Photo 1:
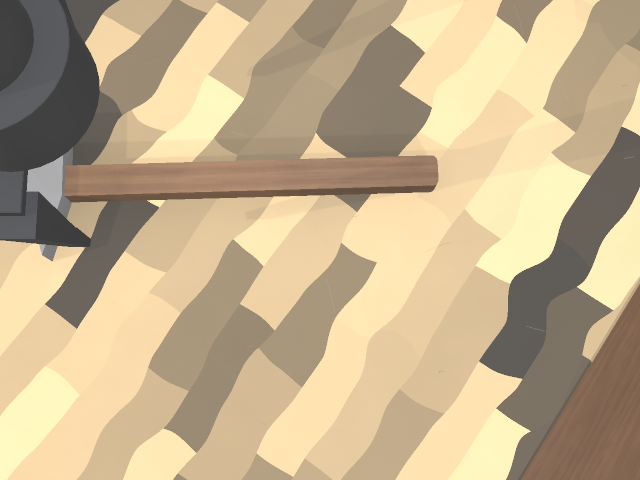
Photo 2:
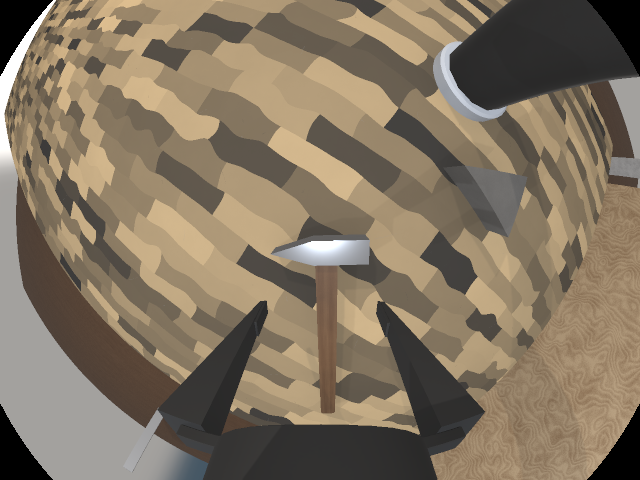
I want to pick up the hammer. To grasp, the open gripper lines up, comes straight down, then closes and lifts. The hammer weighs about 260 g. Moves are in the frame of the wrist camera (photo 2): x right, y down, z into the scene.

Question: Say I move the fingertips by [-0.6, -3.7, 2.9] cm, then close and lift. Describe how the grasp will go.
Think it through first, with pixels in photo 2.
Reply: Open fingertips: [267, 254] and [362, 255]
Their height above the table: 1.6 cm
Way in: a finger hits the hammer at [365, 251].
Answer: A finger hits the hammer on the way in.

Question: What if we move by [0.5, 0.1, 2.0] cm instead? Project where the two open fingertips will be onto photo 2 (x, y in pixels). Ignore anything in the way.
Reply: [279, 300] and [376, 300]

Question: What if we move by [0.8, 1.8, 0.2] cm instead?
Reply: [279, 328] and [384, 327]

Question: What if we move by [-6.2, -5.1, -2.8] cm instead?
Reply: [172, 237] and [285, 238]

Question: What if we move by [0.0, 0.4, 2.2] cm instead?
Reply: [273, 304] and [370, 304]
